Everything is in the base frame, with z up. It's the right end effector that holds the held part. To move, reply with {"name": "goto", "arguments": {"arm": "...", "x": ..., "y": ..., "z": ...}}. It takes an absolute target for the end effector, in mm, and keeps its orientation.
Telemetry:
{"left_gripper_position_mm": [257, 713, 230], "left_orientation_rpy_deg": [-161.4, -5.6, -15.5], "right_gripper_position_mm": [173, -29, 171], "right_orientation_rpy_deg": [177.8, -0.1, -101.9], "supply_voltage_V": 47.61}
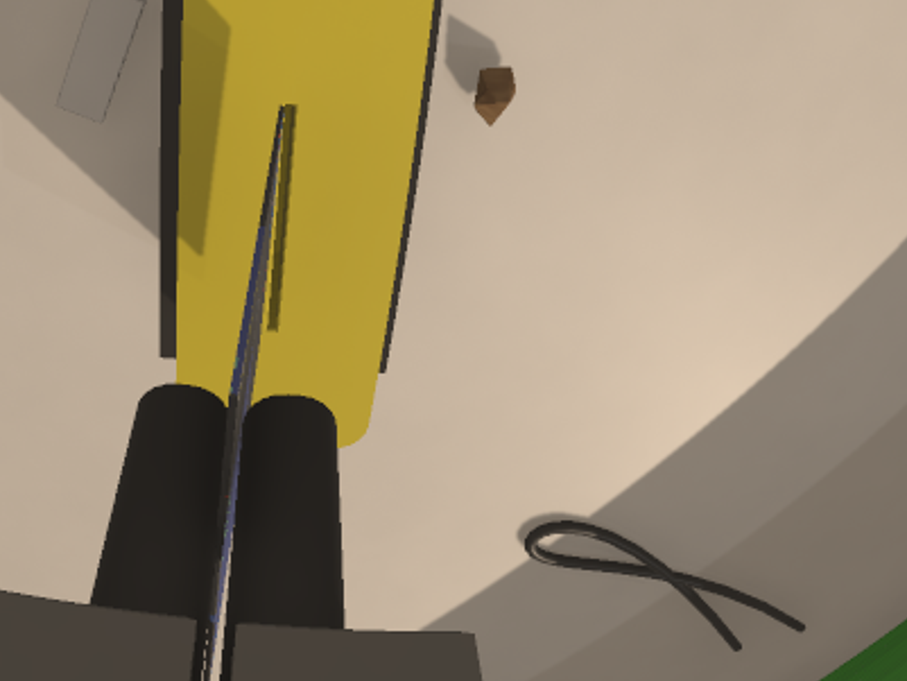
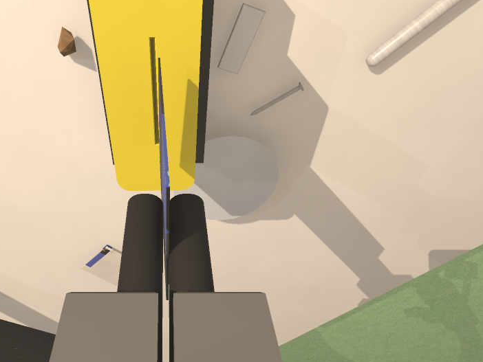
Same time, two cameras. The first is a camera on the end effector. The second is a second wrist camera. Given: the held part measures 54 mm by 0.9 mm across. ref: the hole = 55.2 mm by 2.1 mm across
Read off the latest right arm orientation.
[177.8, -0.1, -101.9]
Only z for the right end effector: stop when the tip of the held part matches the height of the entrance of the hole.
{"name": "goto", "arguments": {"arm": "right", "x": 173, "y": -29, "z": 161}}
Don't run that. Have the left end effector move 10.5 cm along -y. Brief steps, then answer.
Now at [257, 713, 230]
Move by [0, -105, 0]
x: 257 + 0 = 257
y: 713 - 105 = 608
z: 230 + 0 = 230
So: {"name": "goto", "arguments": {"arm": "left", "x": 257, "y": 608, "z": 230}}
